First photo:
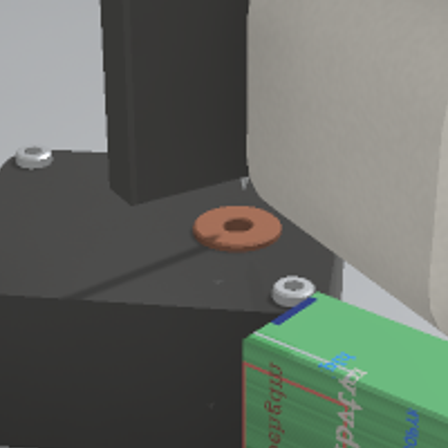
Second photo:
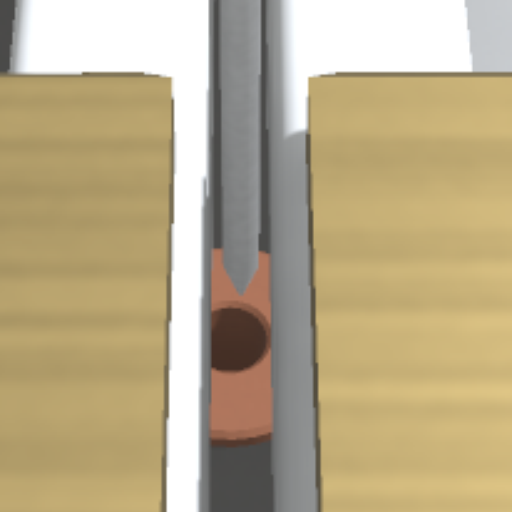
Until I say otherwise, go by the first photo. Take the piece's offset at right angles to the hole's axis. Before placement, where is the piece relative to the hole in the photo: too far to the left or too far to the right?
It's too far to the right.
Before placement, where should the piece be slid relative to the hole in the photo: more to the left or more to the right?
It should be slid more to the left.
